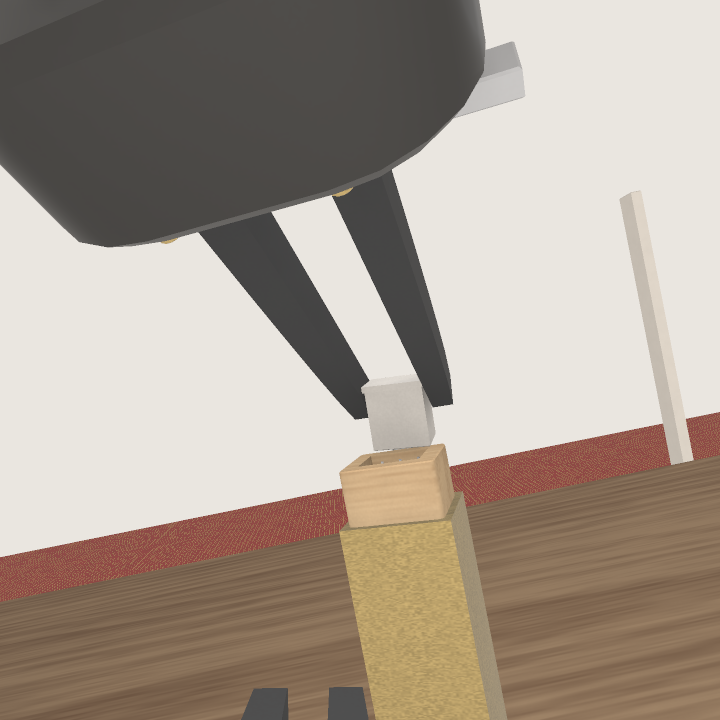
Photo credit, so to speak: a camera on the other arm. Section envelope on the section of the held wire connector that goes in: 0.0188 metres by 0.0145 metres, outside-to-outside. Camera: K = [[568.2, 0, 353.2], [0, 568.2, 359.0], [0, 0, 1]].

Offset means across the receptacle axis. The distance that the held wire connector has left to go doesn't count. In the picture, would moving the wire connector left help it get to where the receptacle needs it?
Yes
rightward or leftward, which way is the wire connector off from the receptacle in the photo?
rightward
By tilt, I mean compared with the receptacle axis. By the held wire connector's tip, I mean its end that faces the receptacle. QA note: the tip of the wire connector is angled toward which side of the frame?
Left
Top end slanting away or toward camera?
toward
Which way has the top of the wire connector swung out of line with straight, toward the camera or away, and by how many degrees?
Toward the camera, 6°
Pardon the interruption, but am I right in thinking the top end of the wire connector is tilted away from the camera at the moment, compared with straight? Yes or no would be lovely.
No
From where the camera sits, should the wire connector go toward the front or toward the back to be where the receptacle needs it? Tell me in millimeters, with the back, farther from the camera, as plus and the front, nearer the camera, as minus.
-13.2 mm
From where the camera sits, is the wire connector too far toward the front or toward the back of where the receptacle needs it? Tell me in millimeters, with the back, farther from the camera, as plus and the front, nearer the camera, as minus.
+13.2 mm
